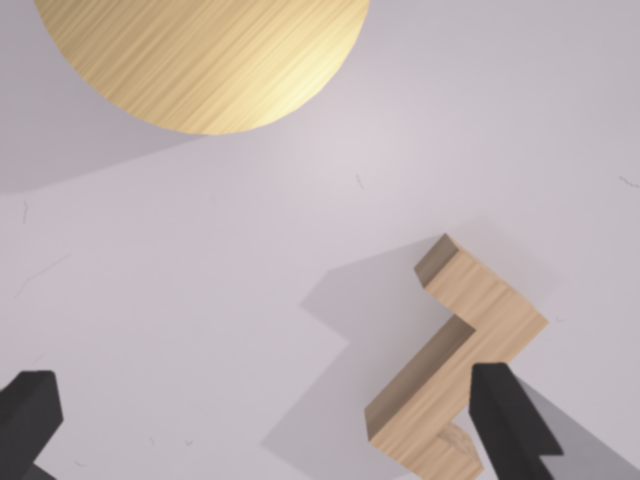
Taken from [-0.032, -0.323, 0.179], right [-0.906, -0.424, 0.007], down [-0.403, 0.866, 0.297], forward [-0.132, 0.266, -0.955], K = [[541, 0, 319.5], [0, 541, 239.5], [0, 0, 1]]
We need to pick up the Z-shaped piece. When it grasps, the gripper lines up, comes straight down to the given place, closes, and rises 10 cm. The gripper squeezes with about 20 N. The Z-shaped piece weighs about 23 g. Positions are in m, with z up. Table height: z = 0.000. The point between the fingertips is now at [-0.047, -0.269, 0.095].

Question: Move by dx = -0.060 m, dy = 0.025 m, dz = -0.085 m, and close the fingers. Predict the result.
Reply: It's held firmly, and lifts cleanly.

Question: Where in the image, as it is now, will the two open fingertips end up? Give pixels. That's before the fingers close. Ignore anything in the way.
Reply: [310, 374] and [515, 371]

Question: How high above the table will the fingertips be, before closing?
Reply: 0.010 m
